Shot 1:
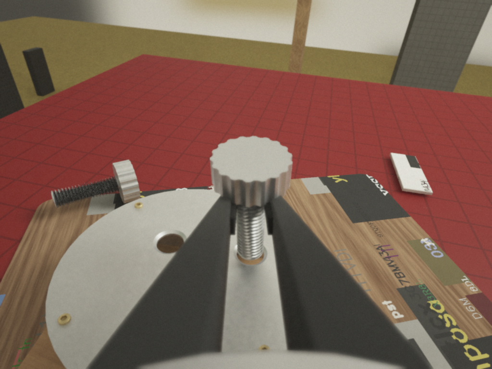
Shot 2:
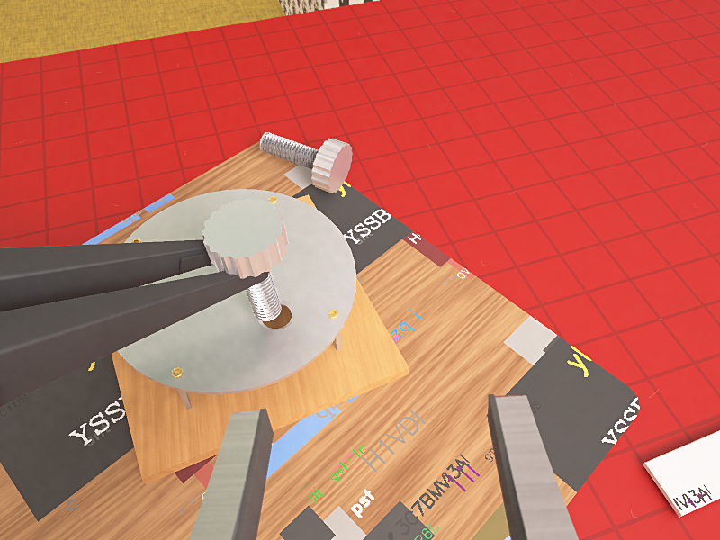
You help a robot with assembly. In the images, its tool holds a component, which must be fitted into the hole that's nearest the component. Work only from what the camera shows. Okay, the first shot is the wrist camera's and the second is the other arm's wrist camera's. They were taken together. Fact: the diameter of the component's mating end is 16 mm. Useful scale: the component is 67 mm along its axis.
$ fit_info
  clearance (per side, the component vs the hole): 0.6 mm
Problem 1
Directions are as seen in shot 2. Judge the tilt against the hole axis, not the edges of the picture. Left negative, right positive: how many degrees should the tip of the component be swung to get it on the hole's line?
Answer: -3.8°

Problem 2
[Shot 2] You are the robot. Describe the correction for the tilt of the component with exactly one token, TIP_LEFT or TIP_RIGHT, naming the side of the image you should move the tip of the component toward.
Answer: TIP_LEFT

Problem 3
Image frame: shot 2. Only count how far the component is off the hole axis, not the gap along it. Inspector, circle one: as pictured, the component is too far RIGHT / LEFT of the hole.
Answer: Left

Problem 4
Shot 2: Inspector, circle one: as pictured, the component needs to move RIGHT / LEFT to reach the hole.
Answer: Right

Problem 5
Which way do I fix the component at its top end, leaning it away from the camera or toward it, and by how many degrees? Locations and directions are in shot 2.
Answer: Toward the camera, 1.9°

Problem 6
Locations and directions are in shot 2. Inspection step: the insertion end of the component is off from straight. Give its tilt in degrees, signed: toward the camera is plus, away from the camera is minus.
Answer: 1.9°

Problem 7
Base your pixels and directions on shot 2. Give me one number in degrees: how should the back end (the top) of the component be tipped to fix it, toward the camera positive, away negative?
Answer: +1.9°
